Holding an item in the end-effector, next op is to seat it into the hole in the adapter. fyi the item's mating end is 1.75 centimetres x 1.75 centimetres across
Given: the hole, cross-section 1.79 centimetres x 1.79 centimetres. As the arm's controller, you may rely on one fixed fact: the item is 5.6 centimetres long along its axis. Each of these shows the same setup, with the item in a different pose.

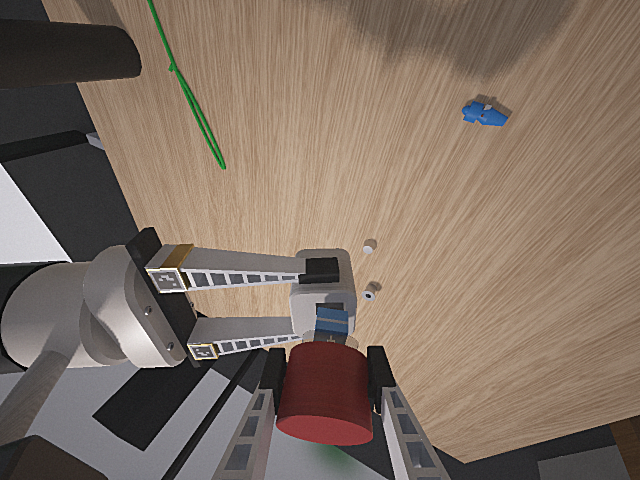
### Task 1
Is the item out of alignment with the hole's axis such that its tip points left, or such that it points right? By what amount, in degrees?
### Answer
Right, 5°
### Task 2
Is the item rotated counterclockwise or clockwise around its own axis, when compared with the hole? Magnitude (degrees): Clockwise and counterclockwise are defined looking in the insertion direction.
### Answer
Clockwise, 8°
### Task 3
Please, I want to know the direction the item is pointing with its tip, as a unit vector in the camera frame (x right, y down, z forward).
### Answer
[0.09, -0.55, 0.83]

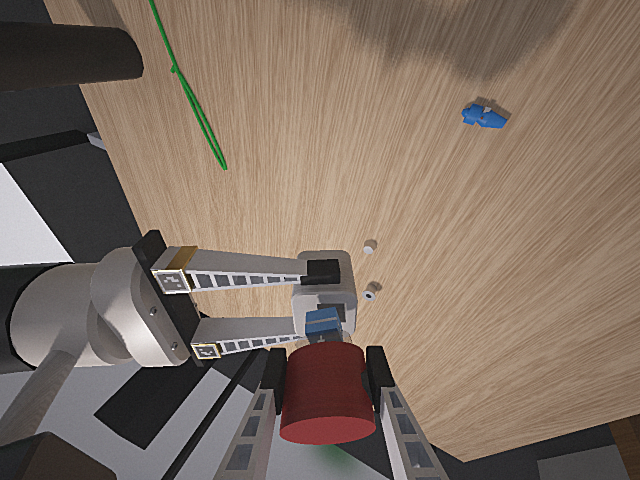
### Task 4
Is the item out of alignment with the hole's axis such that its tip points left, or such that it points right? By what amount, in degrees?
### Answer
0°
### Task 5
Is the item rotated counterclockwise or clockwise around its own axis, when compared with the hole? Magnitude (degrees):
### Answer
Counterclockwise, 13°
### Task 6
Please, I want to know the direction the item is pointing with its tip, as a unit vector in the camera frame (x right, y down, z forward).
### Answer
[0.00, -0.55, 0.83]

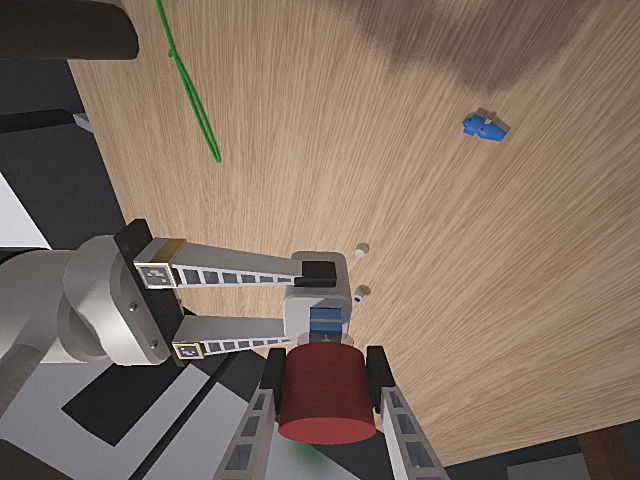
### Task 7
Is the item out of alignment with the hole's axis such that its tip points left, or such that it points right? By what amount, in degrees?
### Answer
0°
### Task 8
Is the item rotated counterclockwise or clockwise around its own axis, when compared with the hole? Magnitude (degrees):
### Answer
0°
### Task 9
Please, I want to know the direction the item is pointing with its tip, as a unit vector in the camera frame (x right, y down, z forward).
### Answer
[0.00, -0.55, 0.83]

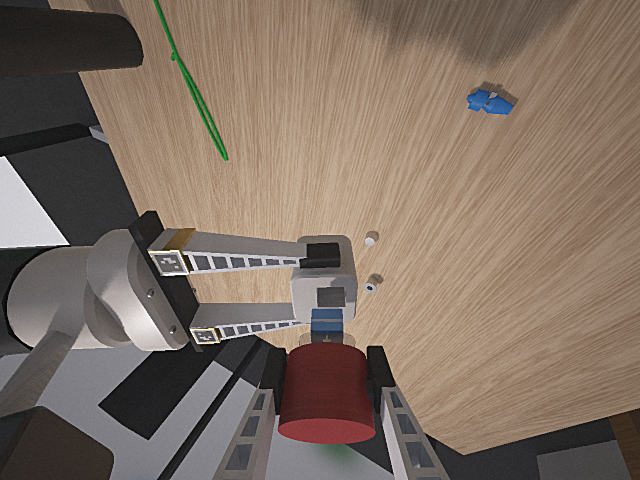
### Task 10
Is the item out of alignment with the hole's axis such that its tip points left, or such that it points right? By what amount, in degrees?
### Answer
Right, 1°
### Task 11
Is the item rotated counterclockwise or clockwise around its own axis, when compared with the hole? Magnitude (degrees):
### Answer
0°
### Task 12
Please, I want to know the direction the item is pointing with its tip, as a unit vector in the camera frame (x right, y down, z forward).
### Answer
[0.03, -0.57, 0.82]

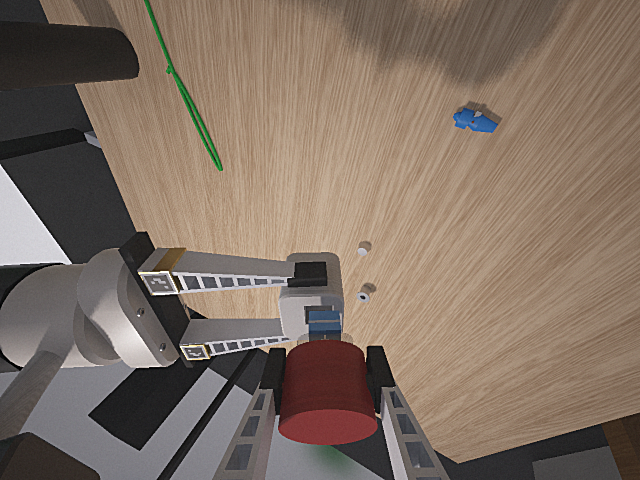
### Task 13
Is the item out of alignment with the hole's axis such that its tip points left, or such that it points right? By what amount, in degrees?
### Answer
0°
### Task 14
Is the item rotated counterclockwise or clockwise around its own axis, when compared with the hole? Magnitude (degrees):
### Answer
Counterclockwise, 1°
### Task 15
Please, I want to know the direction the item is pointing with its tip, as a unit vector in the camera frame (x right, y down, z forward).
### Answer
[-0.01, -0.47, 0.88]

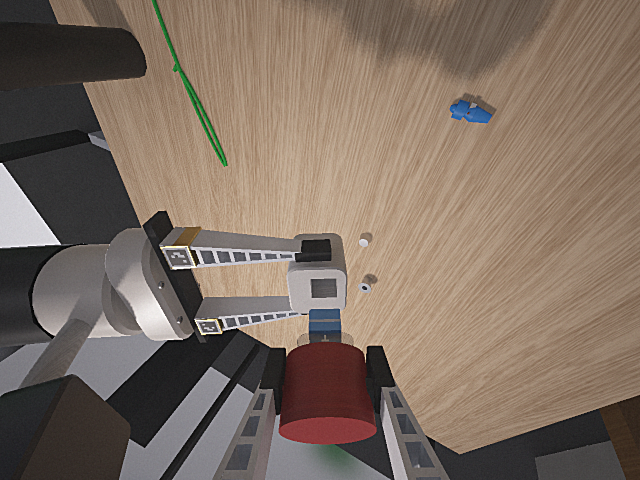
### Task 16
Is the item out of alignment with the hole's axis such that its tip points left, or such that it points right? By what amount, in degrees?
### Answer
0°
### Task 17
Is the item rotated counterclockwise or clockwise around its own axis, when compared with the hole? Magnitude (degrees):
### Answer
0°
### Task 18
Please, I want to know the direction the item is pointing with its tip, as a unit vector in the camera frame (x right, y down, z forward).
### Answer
[0.00, -0.55, 0.83]

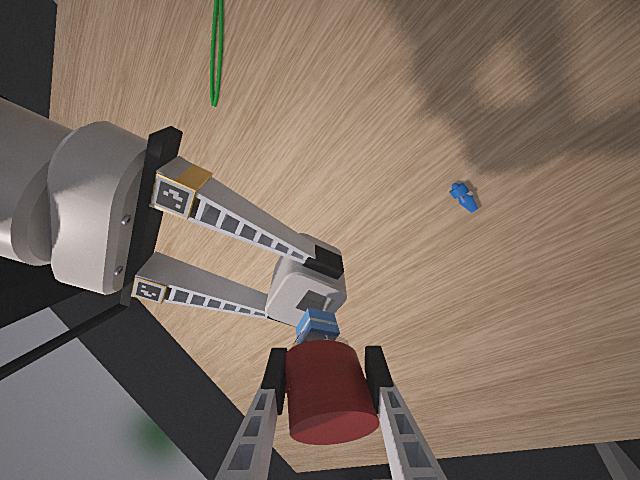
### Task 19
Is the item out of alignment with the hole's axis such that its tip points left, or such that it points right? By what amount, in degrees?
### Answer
Left, 10°
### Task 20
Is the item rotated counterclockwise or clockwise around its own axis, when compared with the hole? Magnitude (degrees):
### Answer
Counterclockwise, 3°
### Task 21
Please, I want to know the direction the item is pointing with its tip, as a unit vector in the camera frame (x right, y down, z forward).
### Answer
[-0.18, -0.51, 0.84]

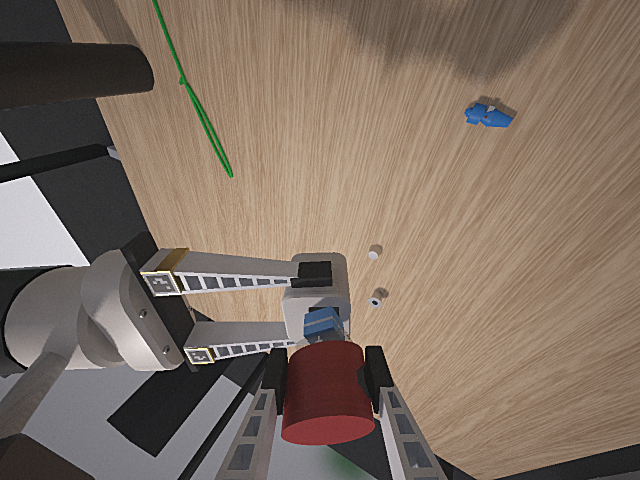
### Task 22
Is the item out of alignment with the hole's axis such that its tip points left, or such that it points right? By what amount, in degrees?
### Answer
Left, 2°
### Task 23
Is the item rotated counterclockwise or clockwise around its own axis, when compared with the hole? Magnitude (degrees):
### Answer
Counterclockwise, 21°
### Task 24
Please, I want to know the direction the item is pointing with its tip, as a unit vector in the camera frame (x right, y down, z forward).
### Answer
[0.00, -0.55, 0.83]
